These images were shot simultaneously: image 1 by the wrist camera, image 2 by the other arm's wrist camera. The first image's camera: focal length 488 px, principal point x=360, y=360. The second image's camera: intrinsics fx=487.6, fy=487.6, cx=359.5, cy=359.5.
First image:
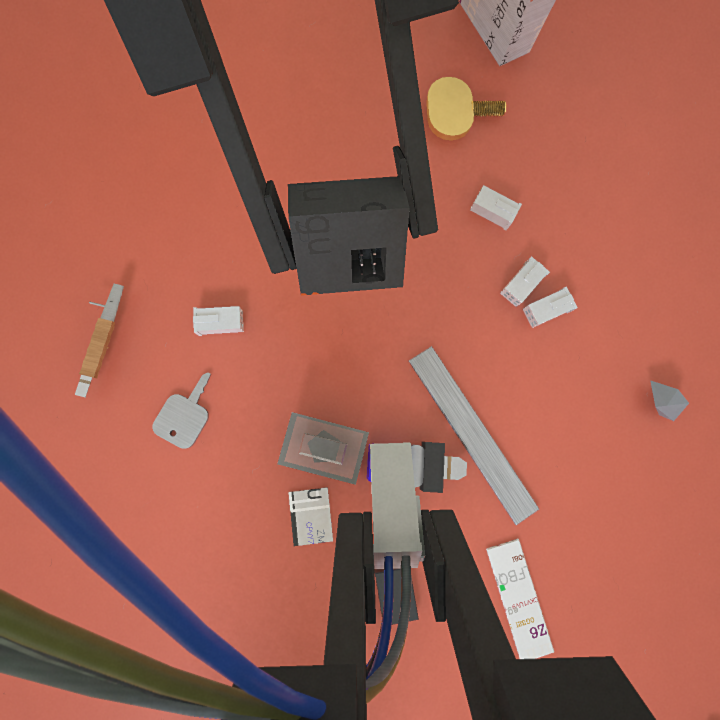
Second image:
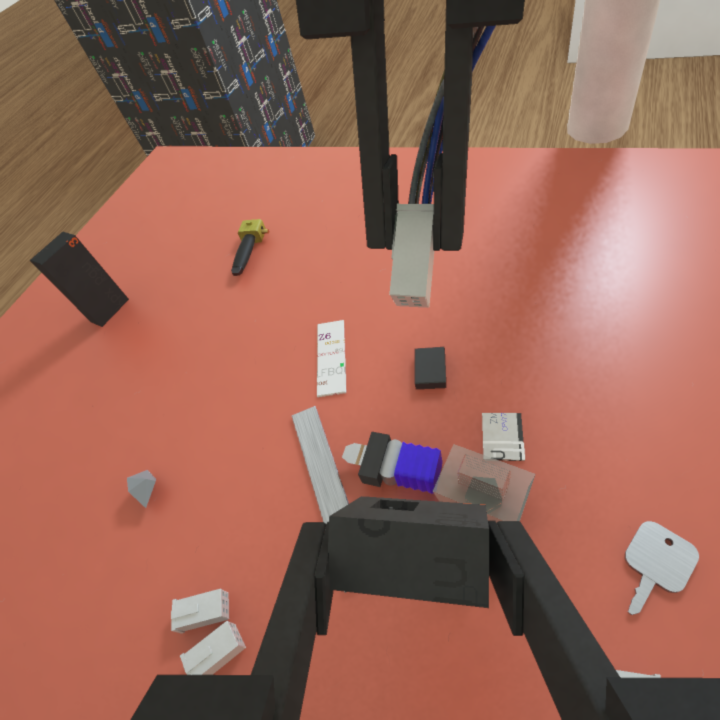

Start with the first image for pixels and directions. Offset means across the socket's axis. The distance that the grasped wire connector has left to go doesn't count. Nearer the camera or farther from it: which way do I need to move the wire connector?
Nearer the camera.
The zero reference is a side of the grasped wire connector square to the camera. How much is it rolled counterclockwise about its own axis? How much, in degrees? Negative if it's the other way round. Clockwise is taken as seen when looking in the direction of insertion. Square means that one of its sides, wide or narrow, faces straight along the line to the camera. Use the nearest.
-3
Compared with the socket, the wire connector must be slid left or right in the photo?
Right
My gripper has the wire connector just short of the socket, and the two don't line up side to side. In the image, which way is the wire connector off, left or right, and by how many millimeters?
Left, 2.3 mm
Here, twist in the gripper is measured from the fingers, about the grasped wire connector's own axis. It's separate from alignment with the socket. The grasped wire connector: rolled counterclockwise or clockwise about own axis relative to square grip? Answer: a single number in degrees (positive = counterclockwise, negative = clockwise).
0
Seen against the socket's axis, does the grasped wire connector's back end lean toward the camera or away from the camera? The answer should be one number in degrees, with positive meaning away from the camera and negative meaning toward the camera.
-1
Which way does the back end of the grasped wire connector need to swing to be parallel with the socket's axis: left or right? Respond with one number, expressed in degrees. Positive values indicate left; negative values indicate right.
-4
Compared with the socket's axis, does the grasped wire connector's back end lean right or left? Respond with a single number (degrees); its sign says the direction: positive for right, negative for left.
-4
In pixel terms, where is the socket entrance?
x=368, y=266
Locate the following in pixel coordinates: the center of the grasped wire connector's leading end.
x=389, y=454
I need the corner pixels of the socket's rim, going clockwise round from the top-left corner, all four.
x=351, y=250, x=386, y=247, x=385, y=280, x=352, y=283
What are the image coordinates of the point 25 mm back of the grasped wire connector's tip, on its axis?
x=395, y=545
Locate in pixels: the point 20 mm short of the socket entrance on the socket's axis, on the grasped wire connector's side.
x=376, y=311
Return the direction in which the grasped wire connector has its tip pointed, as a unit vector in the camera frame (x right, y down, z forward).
[-0.02, -0.81, 0.59]
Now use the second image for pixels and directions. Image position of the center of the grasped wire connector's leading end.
x=410, y=301
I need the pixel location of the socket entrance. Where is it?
x=395, y=504
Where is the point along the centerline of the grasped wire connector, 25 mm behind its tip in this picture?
x=417, y=225
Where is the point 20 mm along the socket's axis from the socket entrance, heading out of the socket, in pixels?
x=397, y=428
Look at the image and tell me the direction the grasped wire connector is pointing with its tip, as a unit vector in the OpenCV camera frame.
[-0.10, 0.99, -0.11]
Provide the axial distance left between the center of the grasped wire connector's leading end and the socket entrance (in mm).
59.3 mm
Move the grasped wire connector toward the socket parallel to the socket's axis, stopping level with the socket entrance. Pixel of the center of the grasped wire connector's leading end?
x=406, y=496
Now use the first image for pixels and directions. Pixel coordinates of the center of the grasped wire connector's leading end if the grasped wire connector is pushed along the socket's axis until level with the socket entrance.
x=367, y=300
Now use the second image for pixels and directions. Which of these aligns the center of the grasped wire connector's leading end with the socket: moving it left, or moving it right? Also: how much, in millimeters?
left, 2.8 mm
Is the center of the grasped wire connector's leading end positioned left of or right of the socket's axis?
right
